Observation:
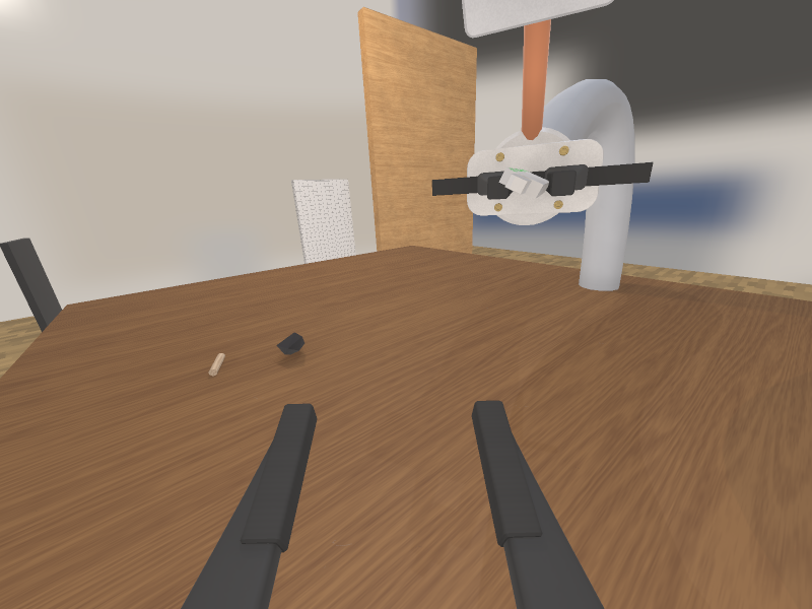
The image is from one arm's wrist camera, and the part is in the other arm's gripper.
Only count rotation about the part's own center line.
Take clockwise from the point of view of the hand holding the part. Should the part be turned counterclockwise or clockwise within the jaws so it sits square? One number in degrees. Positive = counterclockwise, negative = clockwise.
-27

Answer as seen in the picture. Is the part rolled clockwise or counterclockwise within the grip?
clockwise
